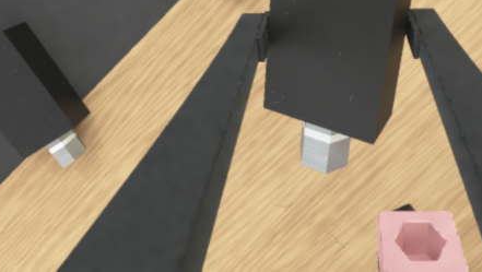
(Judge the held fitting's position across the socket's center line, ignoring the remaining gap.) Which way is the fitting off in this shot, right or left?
It's off to the left.
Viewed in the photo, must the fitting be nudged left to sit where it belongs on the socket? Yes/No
No
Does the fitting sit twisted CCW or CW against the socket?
It sits twisted 23.0° CW.
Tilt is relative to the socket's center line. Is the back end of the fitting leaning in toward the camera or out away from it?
away
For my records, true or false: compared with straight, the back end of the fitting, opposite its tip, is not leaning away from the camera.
False
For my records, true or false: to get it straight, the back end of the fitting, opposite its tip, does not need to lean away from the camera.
True
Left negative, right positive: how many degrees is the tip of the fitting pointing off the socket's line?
-7.4°
